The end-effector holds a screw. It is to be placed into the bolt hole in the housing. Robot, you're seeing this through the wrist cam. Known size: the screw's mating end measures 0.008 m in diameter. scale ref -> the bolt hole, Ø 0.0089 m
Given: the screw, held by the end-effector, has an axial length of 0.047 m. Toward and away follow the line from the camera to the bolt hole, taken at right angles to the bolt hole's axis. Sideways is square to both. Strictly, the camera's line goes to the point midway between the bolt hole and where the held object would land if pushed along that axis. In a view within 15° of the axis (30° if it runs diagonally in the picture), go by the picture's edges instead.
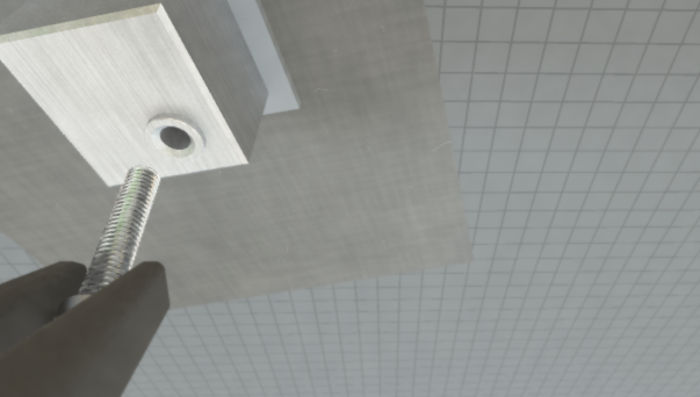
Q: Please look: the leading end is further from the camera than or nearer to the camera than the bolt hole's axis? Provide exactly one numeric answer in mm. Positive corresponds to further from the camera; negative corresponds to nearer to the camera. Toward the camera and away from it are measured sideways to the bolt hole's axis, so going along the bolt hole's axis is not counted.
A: -4
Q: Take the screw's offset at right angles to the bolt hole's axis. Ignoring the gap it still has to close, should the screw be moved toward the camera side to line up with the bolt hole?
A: No
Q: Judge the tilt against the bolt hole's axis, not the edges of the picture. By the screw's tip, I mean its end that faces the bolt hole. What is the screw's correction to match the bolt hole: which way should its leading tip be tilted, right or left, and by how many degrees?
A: Right, 4 degrees
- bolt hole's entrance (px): (173, 142)
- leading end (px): (144, 176)
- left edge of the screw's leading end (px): (128, 170)
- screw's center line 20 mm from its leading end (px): (123, 233)
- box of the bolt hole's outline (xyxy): [157, 130, 189, 153]
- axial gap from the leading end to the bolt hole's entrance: 21 mm
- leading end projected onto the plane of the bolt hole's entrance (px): (168, 127)
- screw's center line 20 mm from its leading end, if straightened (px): (115, 233)
